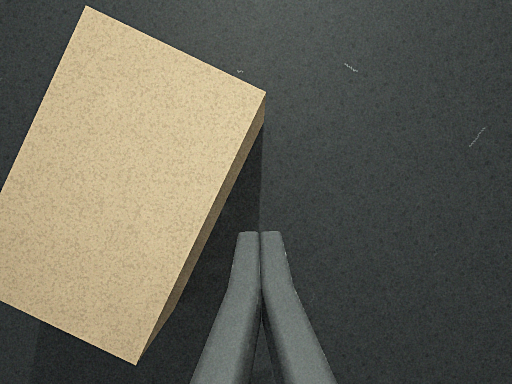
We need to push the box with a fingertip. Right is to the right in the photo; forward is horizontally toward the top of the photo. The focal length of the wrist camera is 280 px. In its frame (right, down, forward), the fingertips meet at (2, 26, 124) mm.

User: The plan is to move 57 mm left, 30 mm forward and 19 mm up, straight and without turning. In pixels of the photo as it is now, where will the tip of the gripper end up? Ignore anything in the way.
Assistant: (108, 182)

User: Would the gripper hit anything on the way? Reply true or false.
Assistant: true
